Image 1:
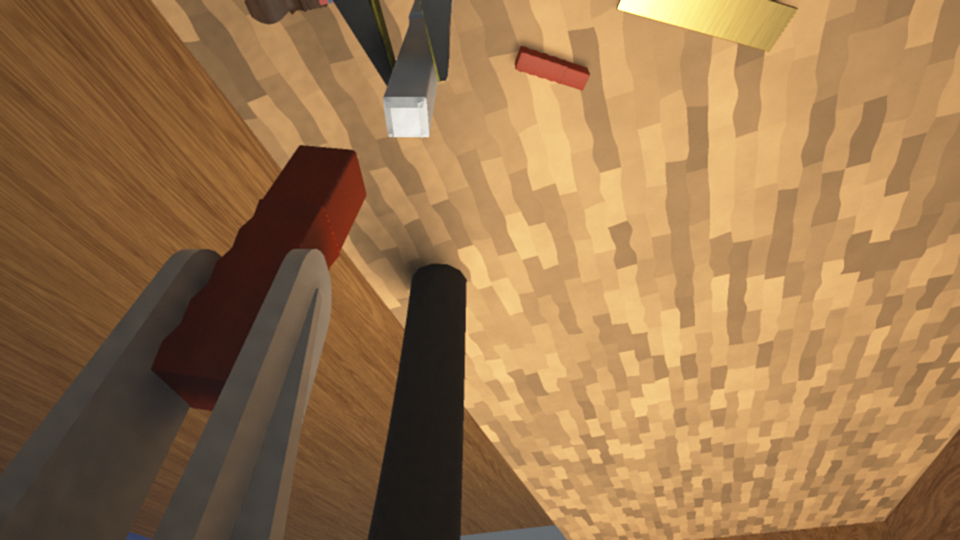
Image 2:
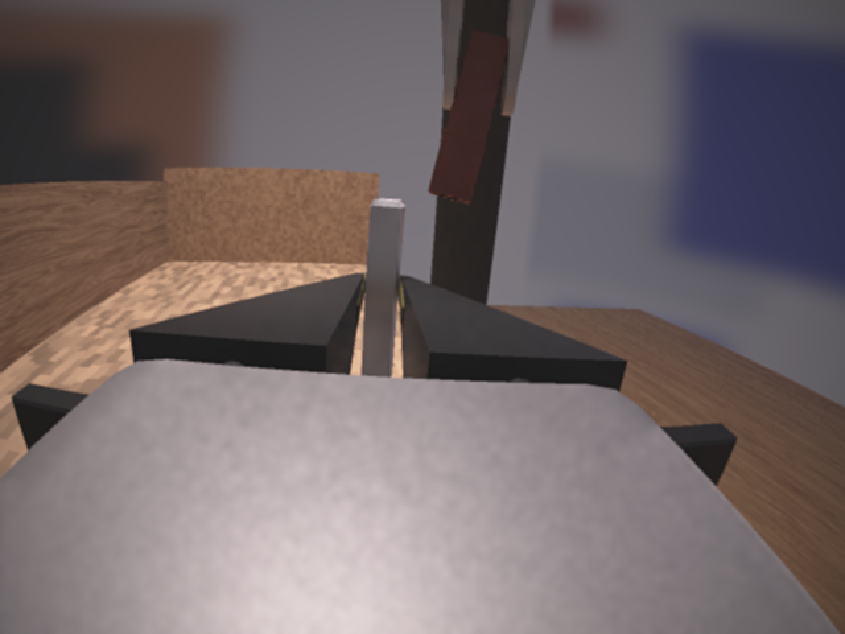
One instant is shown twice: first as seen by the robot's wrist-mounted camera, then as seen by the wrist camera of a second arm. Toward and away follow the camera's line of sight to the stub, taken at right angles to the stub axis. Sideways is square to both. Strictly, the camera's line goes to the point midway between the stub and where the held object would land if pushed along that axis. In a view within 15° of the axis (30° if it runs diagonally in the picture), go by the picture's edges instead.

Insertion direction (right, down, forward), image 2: [-0.09, 0.95, 0.31]
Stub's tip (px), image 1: x=405, y=121
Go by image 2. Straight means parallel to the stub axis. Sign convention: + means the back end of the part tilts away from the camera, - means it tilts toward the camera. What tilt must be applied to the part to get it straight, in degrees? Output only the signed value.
-5.5
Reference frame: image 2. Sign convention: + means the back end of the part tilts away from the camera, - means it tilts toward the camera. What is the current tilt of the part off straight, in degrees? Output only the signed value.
+5.5
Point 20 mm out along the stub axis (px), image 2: x=393, y=141
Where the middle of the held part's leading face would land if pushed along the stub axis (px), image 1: x=335, y=167
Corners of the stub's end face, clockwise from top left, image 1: x=385, y=103, x=422, y=103, x=425, y=137, x=389, y=137
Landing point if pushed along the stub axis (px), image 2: x=448, y=203
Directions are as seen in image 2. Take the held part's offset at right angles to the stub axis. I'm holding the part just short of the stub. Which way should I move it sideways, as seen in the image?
Left.
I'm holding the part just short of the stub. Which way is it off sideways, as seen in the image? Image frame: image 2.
Right.
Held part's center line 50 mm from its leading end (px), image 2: x=482, y=71
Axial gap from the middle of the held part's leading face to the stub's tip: 2 mm
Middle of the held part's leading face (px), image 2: x=449, y=197
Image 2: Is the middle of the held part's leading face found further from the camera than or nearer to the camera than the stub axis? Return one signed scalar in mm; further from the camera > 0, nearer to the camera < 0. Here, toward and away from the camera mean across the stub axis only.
11
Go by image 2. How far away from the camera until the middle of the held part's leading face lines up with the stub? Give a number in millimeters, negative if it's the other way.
-11
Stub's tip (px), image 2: x=388, y=200
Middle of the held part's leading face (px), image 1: x=334, y=171
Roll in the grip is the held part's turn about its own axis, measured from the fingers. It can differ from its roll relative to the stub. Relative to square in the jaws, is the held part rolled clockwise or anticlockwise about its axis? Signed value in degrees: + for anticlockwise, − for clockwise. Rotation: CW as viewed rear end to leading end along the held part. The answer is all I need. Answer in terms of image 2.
0.5
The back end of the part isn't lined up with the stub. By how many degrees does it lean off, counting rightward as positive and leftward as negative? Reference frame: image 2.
+9.4°
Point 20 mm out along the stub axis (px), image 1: x=395, y=163
